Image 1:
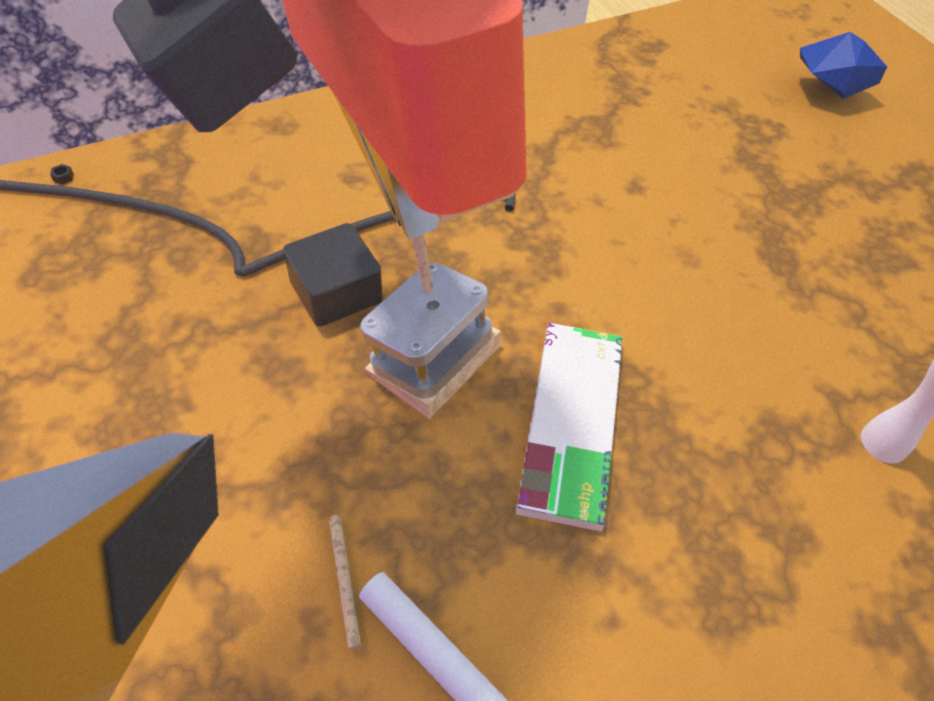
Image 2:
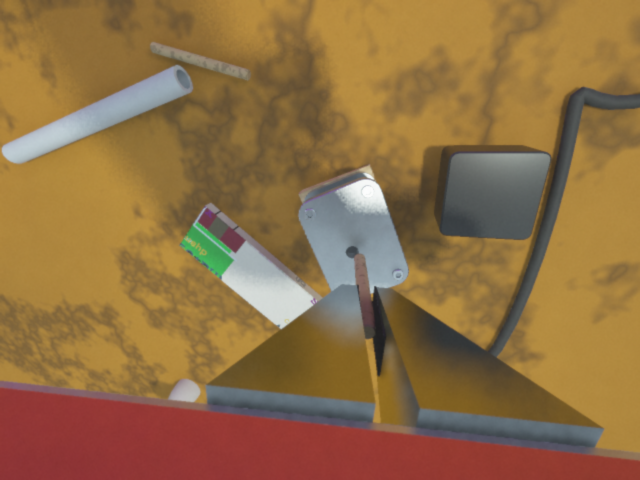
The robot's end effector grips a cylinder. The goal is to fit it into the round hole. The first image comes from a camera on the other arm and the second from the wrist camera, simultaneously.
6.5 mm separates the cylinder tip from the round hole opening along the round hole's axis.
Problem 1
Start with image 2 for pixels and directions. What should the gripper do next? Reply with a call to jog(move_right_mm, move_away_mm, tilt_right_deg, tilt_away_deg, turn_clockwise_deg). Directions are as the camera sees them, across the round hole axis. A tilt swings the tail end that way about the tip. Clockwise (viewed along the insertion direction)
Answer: jog(-2.7, -0.7, 2, 1, 0)
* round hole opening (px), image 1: x=433, y=305
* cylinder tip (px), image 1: x=428, y=290
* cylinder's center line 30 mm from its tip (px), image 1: x=418, y=237
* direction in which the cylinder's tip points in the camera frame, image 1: [0.09, 0.64, 0.76]
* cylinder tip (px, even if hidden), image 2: x=359, y=258
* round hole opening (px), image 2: x=352, y=252
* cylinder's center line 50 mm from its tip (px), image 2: x=367, y=328
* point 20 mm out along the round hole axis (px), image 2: x=355, y=271
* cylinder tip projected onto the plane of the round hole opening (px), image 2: x=358, y=252
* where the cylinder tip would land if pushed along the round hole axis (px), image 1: x=430, y=301
